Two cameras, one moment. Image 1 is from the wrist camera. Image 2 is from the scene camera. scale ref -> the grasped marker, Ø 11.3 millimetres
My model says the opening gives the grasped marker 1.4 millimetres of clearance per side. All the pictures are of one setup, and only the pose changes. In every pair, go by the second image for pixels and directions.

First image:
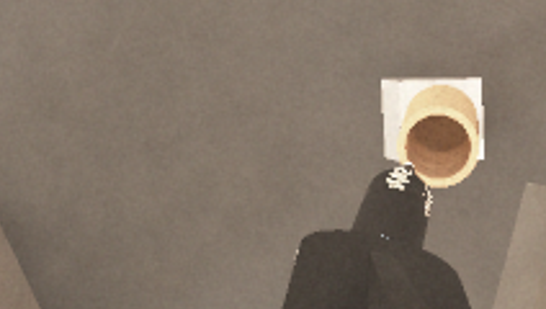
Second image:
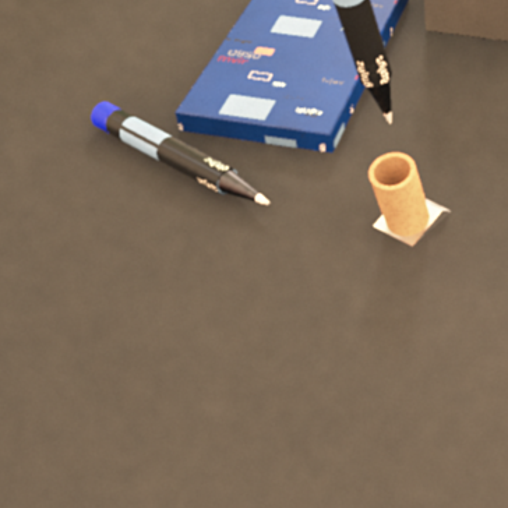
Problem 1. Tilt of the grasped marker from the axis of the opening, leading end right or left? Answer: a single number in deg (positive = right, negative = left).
0

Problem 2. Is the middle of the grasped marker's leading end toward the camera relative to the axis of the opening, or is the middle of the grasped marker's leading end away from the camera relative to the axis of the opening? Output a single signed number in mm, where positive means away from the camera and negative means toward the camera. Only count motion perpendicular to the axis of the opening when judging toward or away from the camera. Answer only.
2

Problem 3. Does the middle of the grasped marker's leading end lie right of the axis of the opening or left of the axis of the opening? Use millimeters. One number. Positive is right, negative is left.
5

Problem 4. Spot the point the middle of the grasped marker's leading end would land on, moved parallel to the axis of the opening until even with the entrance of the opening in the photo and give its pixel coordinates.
(403, 163)

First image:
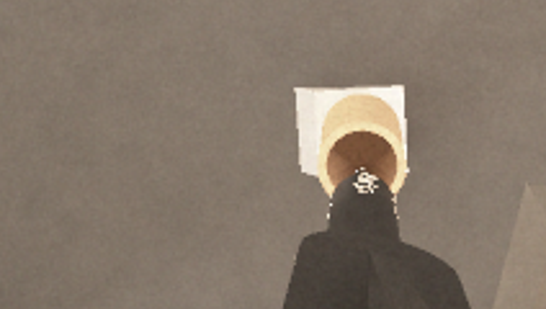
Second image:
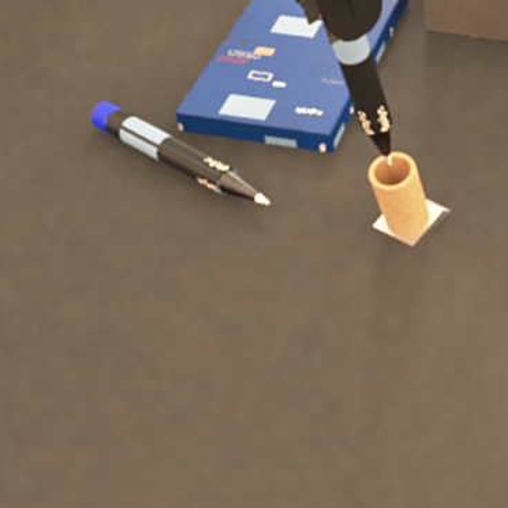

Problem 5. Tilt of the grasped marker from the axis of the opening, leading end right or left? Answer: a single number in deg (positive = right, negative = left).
0

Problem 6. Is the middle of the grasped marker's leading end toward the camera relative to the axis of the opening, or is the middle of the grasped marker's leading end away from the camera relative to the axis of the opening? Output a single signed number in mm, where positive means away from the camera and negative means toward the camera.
0

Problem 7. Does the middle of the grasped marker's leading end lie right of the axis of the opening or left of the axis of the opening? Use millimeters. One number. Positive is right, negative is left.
0

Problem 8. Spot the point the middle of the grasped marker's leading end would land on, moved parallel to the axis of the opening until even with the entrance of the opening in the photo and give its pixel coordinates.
(392, 171)

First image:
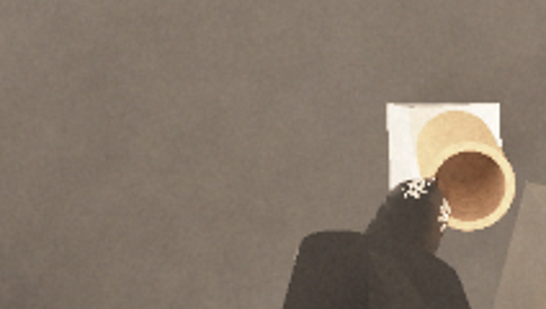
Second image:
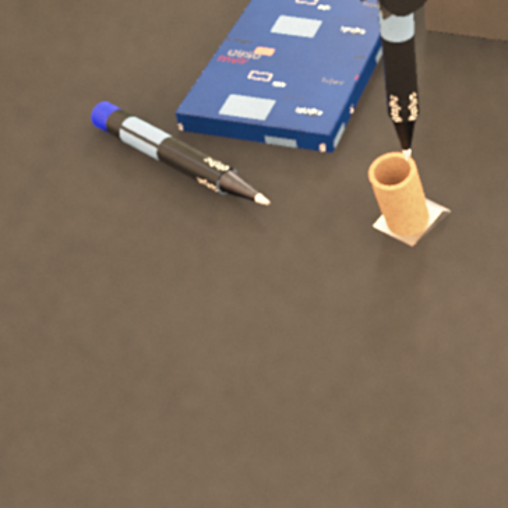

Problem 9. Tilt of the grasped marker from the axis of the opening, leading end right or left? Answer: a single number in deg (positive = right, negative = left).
-9

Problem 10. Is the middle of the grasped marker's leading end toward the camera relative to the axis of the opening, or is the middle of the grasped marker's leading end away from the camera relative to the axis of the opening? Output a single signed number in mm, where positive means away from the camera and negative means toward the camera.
3

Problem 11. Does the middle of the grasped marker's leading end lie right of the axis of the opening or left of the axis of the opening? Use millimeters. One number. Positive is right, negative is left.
7

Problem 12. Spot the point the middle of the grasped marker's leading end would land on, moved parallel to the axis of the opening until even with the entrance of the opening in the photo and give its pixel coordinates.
(407, 160)
